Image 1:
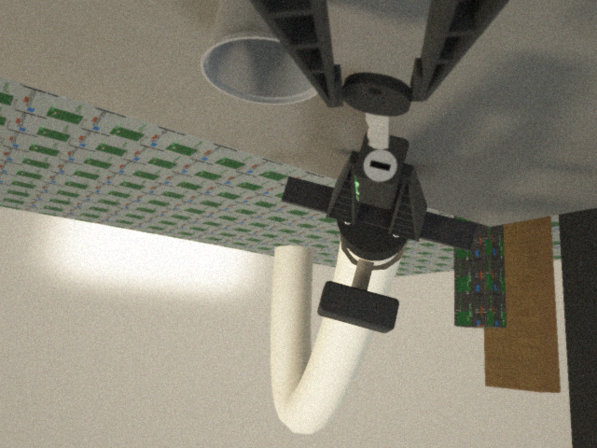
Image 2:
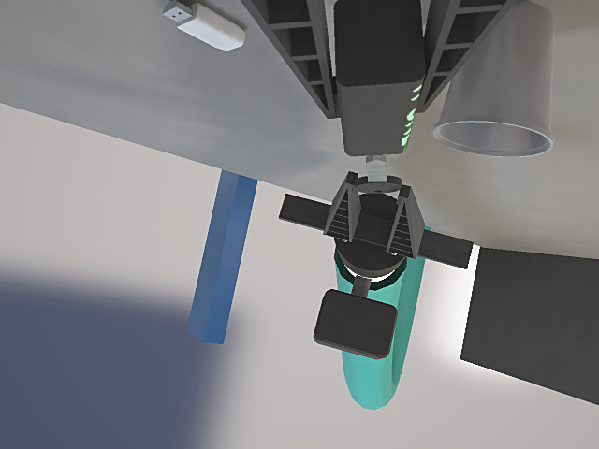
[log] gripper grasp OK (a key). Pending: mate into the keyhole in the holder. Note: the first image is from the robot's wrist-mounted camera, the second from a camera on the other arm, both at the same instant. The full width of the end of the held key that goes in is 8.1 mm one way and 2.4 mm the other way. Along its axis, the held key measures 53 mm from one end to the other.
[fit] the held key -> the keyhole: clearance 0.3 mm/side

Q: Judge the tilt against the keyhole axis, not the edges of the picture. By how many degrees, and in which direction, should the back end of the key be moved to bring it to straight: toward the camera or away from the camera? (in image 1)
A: 2°, toward the camera
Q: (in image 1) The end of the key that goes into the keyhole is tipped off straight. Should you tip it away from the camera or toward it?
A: away
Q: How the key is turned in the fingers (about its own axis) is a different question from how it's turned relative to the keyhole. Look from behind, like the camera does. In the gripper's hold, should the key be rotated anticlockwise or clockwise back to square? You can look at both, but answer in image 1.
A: It should be rotated anticlockwise by 15 degrees.
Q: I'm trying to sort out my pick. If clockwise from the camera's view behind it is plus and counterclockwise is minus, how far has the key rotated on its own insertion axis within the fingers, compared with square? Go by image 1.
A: 15°
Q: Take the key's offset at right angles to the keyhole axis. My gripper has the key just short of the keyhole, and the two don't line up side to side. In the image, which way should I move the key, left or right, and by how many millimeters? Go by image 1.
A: Right, 1.5 mm
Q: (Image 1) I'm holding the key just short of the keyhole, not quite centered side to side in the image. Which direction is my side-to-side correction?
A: Rightward.
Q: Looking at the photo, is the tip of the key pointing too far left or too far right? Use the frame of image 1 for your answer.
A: It's pointing too far right.
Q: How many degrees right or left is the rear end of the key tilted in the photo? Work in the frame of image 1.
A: 2° left.
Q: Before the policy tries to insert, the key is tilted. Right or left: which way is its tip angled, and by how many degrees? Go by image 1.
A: Right, 2 degrees
